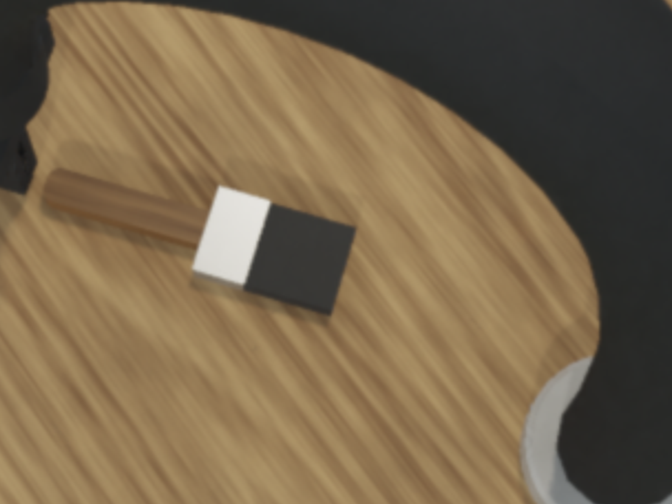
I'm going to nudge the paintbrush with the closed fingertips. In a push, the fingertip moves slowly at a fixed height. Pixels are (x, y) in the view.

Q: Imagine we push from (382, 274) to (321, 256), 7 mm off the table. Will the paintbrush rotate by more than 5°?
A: No.
